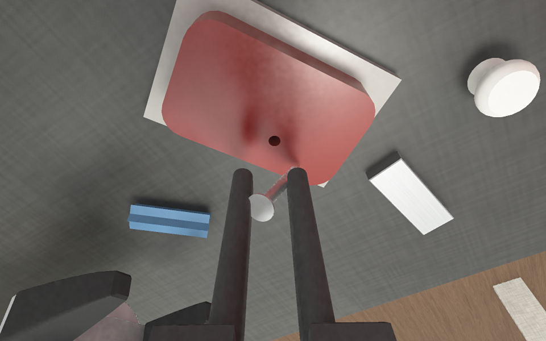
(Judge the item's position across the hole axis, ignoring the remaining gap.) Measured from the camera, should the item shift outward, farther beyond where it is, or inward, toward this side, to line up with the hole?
Inward

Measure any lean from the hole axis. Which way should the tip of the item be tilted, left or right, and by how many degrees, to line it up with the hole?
Left, 21.4 degrees

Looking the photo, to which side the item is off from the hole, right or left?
Right

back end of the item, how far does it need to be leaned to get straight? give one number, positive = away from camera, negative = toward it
+16.1°

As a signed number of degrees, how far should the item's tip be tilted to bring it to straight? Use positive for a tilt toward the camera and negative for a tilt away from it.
+16.1°

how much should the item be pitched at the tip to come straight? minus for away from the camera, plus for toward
+16.1°
